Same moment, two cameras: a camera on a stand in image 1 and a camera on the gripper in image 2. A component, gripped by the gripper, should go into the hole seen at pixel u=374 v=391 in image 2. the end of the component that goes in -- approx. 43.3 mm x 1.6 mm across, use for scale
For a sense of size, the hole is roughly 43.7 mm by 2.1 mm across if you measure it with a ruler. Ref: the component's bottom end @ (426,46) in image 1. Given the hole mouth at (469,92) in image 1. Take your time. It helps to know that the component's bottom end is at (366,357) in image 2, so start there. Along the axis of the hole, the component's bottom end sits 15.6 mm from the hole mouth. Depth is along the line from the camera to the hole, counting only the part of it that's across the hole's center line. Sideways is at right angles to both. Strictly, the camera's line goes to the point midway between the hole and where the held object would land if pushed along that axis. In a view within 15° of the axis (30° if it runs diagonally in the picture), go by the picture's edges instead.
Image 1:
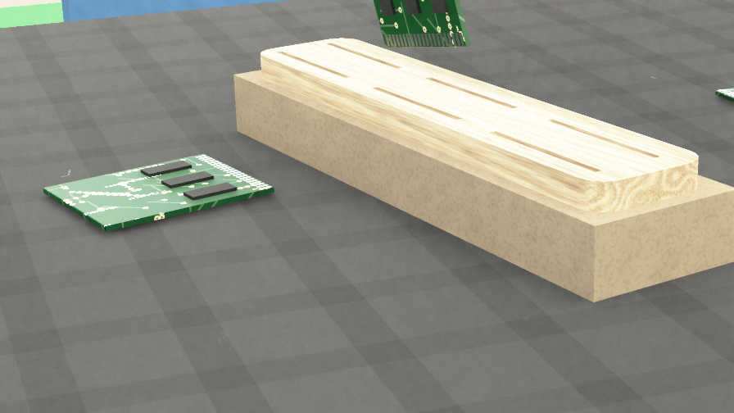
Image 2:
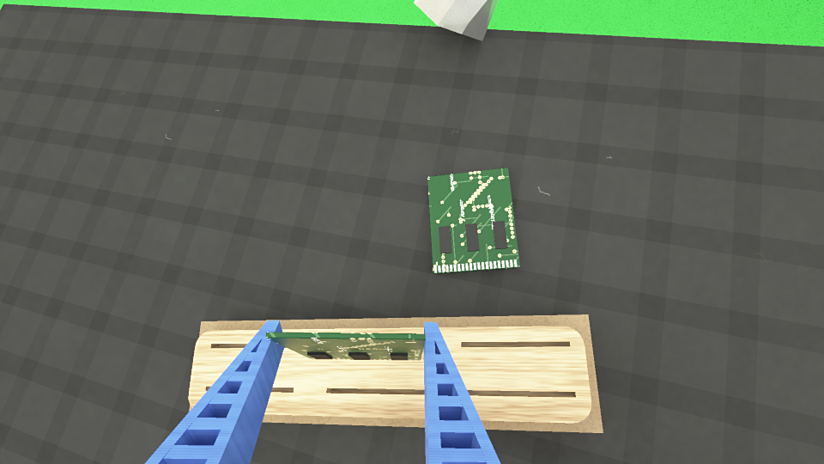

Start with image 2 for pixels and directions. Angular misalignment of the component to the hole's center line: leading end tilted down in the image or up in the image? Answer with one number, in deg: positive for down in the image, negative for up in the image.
5
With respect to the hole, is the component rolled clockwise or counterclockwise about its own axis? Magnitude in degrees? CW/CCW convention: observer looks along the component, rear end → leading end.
0 deg
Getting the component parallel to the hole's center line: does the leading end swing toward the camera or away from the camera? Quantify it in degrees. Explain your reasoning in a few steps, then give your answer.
Leading end at (366,357)
50 mm back along its center line: (347,337)
If it were straight, that would be at (312,366)
The difference has a component of 38.8 px toward the camera
At about 3.5 px/mm, that's 38.8 / 3.5 = 11.1 mm
Its rear end leans asin(11.1 / 50) = 13° that way, so its leading end points away from the camera
So: toward, 13 deg
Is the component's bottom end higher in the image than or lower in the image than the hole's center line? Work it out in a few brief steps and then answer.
Leading end at (366,357), hole at (374,391)
Gap along the axis ≈ 15.6 mm
Pushed straight in, it lands at (376,356)
Its miss has a component of 33.1 px up in the image
Scale that way ≈ 2.44 px/mm
Offset = 33.1 / 2.44 = 13.6 mm
So: higher
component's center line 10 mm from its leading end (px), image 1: (417,12)
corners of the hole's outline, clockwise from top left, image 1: (424,78), (430,77), (517,107), (511,108)
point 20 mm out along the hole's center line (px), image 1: (468,24)
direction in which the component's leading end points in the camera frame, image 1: [0.26, 0.94, 0.24]
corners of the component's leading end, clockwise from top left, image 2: (312,355), (419,356), (419,360), (312,359)
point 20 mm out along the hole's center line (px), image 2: (360,398)
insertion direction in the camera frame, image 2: [0.18, 0.26, 0.95]
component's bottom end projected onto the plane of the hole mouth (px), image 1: (427,99)
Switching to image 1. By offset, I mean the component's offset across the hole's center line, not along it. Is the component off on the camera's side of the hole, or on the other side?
the camera's side
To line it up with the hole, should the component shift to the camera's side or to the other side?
the other side
